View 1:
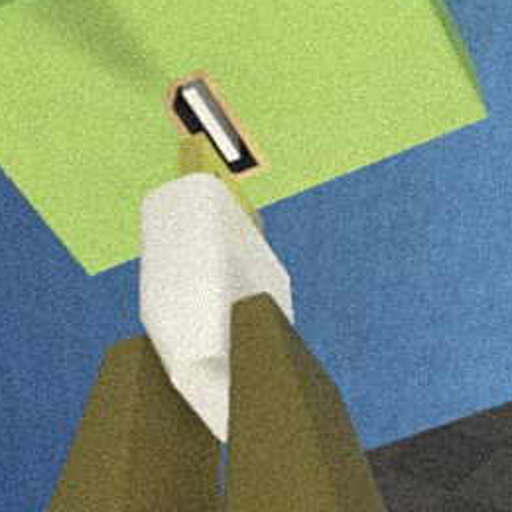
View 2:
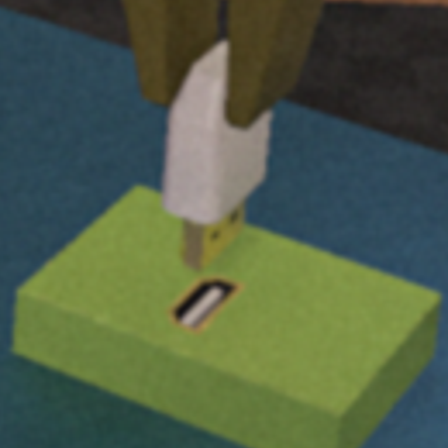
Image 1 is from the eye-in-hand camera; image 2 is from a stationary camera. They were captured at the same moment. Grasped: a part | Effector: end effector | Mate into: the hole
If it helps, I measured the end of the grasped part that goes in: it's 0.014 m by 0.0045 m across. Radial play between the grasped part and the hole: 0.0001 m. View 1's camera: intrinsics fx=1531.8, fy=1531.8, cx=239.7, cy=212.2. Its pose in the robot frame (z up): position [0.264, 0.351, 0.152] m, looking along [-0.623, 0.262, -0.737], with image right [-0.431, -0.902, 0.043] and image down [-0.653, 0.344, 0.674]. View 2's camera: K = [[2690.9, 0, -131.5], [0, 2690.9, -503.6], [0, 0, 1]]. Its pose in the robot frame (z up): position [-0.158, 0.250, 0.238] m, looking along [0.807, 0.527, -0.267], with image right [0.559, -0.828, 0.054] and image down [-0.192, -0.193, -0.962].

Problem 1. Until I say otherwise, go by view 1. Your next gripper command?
It's lined up and straight, so push it straight in.
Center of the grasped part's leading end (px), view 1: (214, 182)
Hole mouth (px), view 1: (211, 130)
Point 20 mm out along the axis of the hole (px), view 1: (217, 255)
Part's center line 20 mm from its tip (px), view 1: (220, 319)
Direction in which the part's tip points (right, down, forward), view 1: [-0.04, -0.68, 0.74]
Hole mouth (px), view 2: (202, 301)
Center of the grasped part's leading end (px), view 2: (207, 247)
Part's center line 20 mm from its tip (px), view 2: (219, 124)
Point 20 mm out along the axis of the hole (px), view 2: (214, 180)
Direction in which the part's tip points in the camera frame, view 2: [-0.05, 0.96, 0.27]
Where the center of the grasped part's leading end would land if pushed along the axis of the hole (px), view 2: (202, 301)
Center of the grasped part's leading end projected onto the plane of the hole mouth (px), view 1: (211, 129)
